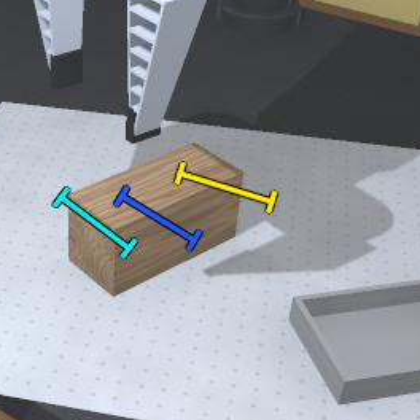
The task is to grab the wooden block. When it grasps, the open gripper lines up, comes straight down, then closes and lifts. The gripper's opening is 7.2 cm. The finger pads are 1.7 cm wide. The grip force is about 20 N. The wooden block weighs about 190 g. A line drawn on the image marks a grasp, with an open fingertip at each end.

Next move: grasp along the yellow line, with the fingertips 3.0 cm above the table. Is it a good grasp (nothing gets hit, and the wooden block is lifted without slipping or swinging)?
No
